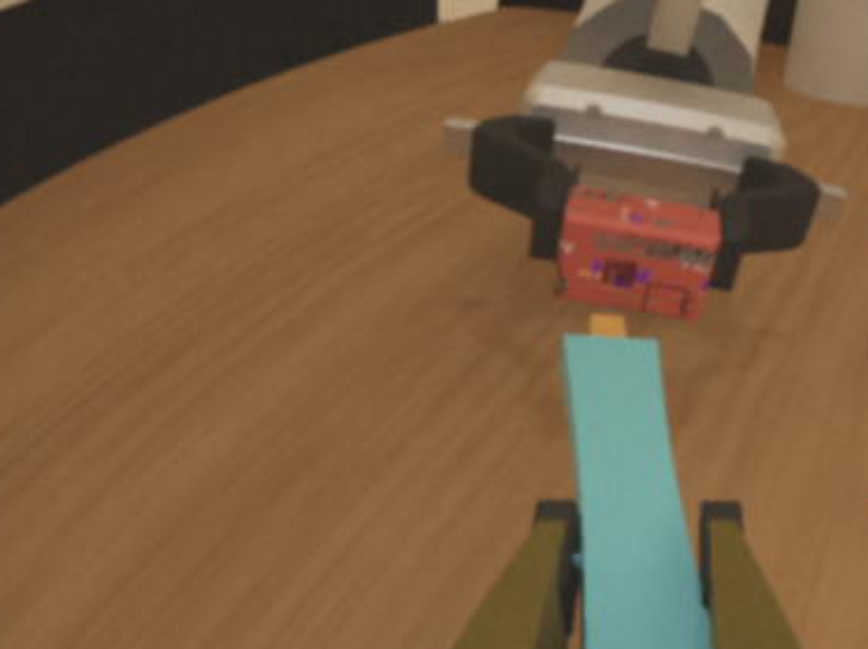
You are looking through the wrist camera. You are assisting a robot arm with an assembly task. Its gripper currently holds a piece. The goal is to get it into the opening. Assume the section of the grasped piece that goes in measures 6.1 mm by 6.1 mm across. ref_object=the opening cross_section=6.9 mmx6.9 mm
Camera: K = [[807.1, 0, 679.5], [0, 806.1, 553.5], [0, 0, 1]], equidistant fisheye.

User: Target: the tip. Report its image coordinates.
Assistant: [604, 325]
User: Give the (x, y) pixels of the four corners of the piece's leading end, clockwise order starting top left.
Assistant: [594, 314], [618, 315], [615, 336], [591, 334]
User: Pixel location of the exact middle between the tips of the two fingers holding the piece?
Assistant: [639, 525]
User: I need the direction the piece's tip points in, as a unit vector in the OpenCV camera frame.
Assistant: [-0.14, -0.76, 0.64]
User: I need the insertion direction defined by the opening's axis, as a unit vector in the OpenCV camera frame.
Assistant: [0.00, -0.74, 0.67]
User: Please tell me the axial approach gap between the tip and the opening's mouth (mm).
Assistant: 21 mm
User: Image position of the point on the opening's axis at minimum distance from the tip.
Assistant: [611, 325]
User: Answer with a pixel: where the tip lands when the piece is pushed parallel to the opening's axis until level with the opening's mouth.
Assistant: [612, 274]
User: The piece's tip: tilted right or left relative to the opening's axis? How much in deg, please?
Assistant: left, 8°
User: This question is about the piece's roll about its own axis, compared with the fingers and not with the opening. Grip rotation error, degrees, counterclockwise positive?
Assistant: -10°
